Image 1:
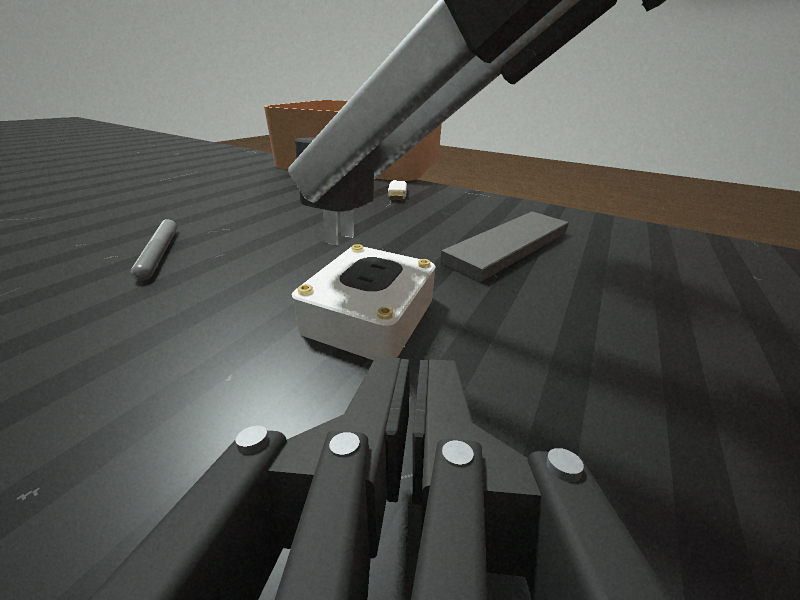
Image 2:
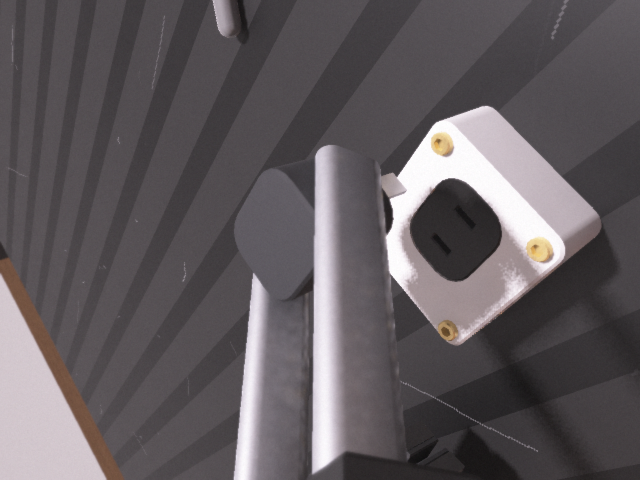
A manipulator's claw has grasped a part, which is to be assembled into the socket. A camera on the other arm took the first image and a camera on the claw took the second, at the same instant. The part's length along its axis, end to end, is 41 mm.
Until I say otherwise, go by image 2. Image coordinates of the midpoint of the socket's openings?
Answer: (452, 231)

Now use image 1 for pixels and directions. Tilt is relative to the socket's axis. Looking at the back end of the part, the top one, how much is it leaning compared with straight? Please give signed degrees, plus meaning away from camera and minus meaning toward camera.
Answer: +4.9°

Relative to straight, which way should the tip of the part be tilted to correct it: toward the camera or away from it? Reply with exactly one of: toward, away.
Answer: away

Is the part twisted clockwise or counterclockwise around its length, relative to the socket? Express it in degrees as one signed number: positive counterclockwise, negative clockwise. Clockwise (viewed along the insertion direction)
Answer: -1.6

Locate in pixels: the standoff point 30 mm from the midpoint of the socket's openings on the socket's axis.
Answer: (370, 208)

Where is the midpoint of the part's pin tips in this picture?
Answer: (339, 240)

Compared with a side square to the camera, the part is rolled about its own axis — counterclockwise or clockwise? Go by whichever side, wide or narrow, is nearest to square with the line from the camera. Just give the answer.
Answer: Clockwise

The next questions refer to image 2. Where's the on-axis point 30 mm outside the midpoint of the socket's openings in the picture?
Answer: (380, 270)

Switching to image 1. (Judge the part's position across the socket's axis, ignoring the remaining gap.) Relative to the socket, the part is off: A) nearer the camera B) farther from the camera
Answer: B

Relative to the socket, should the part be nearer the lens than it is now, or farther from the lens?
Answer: Nearer

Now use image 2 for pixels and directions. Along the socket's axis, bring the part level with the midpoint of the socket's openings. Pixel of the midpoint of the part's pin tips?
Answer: (415, 185)

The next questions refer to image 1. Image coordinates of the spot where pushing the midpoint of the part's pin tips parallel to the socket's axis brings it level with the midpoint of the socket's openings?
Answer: (341, 264)

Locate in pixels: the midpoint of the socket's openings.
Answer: (372, 272)

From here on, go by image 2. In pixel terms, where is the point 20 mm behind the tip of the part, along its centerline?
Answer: (337, 215)

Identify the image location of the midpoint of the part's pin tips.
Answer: (387, 197)

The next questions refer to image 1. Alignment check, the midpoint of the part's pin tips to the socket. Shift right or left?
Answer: Right

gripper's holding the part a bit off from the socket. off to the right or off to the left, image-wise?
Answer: to the left

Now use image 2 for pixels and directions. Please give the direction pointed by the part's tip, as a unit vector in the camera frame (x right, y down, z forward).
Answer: [0.69, -0.27, 0.67]

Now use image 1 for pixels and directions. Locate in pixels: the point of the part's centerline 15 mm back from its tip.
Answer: (338, 207)
